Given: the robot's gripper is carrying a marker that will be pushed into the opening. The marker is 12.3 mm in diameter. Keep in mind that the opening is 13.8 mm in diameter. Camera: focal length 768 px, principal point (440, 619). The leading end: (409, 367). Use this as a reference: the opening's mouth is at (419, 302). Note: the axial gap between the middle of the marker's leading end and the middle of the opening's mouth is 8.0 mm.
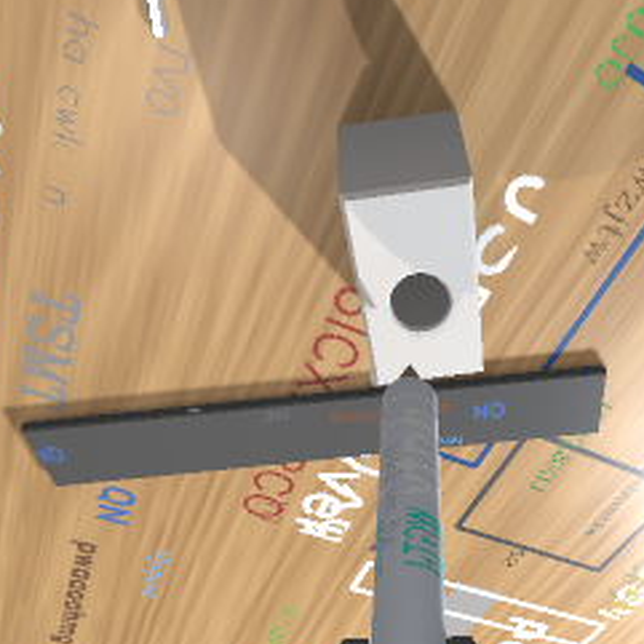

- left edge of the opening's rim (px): (390, 306)
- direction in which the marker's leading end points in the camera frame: [-0.02, -0.74, 0.67]
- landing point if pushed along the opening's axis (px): (407, 347)

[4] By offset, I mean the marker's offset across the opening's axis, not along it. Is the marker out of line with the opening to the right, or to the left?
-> left

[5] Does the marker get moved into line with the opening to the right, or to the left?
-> right

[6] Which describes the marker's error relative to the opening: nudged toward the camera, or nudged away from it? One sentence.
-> It's nudged away from the camera.

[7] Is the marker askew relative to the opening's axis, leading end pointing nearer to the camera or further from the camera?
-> further

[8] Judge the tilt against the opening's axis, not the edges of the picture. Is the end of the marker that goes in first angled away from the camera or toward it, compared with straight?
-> away

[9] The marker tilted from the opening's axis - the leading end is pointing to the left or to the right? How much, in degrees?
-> 3 degrees right
